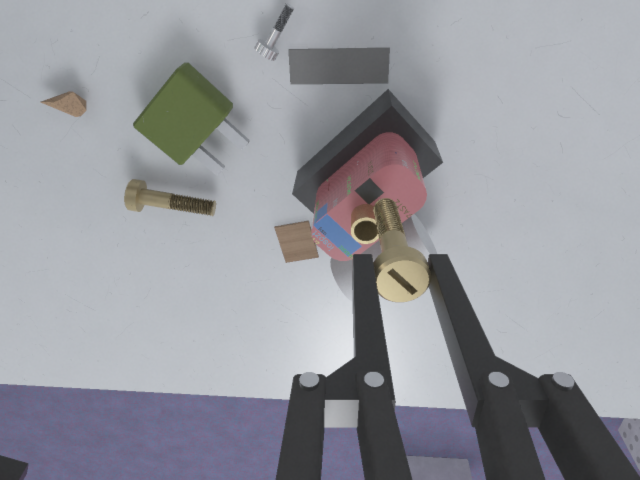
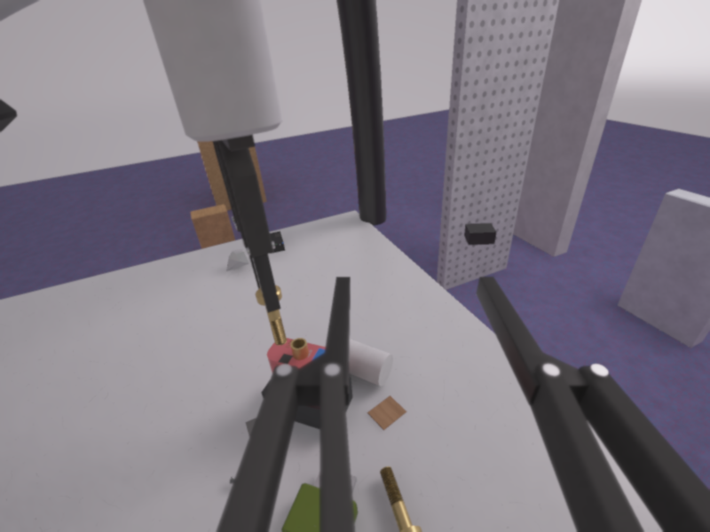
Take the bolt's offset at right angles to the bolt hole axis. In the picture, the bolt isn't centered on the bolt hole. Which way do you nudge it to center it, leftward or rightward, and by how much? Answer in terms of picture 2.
Rightward, 13.3 mm

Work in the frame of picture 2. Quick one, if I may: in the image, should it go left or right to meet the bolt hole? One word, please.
right

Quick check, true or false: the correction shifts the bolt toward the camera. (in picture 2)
True

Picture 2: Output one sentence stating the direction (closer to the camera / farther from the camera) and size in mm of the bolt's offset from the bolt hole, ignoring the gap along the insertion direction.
The bolt is 5.5 mm farther from the camera.

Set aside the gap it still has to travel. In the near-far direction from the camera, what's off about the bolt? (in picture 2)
It's too far from the camera.

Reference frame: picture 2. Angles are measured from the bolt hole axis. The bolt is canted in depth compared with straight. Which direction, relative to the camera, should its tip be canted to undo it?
Away from the camera

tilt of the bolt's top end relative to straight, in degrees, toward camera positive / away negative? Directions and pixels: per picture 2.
-3°
